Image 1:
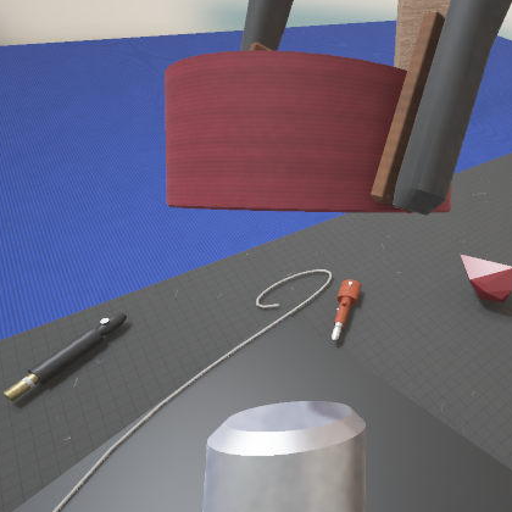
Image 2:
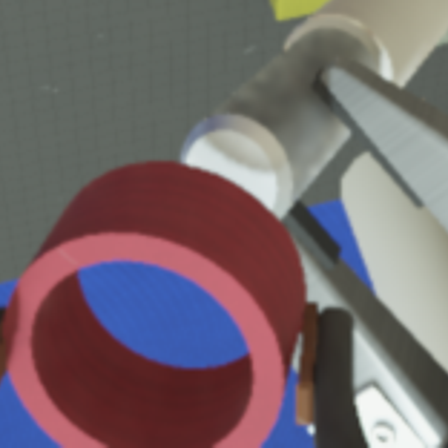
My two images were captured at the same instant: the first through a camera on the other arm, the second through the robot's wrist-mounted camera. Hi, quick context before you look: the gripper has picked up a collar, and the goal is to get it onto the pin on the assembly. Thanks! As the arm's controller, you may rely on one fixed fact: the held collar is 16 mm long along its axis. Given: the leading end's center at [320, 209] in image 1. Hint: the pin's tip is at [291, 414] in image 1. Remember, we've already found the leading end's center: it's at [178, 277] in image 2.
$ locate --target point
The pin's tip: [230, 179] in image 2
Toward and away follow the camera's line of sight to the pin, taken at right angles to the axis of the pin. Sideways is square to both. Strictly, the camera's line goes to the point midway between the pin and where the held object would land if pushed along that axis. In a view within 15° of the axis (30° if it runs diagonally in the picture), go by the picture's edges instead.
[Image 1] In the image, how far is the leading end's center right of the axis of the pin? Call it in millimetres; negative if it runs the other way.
3.1

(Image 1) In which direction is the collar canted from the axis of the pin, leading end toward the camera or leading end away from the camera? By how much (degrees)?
away, 13°

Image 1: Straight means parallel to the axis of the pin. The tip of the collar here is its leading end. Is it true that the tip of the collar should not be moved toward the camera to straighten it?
No
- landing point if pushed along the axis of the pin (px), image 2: [262, 185]
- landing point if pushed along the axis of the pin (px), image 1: [314, 421]

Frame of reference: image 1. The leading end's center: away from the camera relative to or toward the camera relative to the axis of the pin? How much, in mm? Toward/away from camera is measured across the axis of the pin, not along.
toward, 4.9 mm

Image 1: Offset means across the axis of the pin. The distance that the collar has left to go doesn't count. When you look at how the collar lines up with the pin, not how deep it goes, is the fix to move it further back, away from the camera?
Yes

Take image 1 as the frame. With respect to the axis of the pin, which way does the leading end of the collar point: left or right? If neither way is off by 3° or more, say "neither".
neither
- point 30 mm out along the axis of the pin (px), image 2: [137, 274]
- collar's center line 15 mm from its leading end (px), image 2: [142, 357]
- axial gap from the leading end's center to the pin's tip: 28.8 mm
